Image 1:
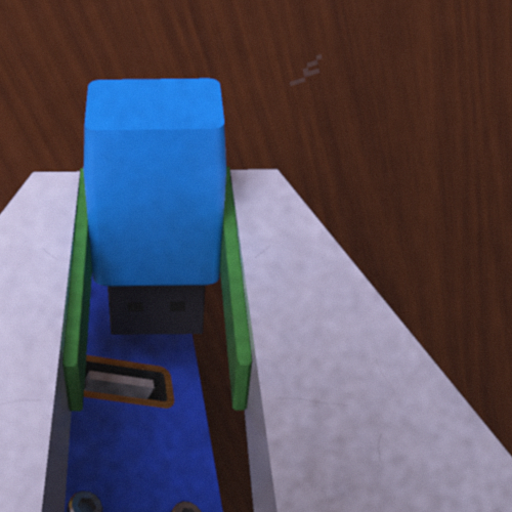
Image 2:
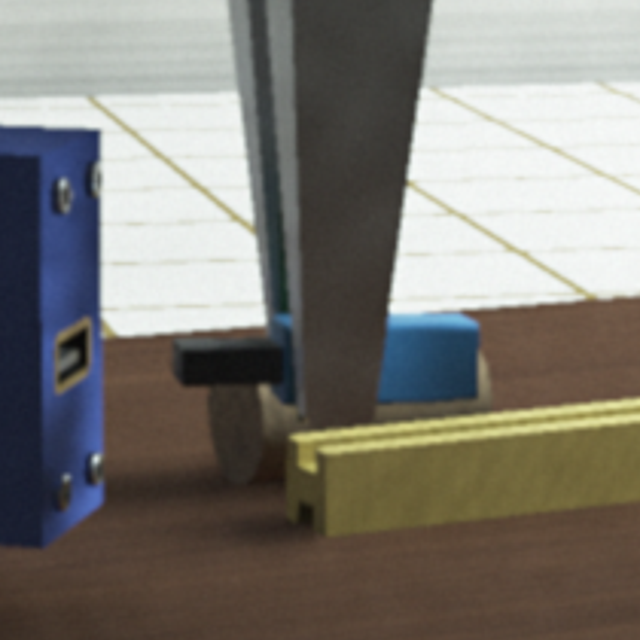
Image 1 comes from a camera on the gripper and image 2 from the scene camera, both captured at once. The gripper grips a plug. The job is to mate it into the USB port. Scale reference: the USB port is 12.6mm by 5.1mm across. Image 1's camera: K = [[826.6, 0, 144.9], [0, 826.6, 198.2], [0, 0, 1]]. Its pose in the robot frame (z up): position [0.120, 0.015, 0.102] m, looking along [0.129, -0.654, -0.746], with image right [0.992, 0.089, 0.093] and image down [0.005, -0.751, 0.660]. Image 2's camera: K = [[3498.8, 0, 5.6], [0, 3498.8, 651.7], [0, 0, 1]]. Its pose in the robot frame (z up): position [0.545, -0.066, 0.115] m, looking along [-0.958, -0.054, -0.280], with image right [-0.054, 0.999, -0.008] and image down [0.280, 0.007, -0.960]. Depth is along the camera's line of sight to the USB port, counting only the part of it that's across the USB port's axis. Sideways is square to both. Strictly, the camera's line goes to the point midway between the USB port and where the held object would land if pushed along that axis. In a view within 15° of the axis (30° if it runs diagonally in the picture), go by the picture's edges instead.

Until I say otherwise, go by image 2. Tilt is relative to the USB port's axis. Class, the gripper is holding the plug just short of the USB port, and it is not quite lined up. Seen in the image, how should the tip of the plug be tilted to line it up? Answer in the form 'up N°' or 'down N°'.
up 4°
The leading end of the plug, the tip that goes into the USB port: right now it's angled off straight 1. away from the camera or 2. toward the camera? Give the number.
2
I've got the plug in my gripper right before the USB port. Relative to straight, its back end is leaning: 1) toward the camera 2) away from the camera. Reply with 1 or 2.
2
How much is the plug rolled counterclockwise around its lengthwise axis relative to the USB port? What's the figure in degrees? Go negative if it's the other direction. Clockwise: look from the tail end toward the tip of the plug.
-5
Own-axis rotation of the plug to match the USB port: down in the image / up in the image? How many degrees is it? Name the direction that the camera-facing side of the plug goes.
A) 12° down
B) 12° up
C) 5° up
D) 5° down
D
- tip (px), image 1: (156, 322)
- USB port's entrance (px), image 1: (124, 381)
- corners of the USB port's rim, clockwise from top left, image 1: (80, 360), (163, 372), (167, 402), (82, 390)
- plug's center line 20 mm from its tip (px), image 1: (155, 210)
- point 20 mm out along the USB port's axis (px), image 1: (176, 287)
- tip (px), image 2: (176, 362)
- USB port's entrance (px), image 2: (72, 355)
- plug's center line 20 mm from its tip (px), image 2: (343, 359)
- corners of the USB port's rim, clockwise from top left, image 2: (56, 343), (88, 324), (88, 365), (56, 386)
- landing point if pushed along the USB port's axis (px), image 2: (72, 356)
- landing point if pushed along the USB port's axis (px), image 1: (124, 380)
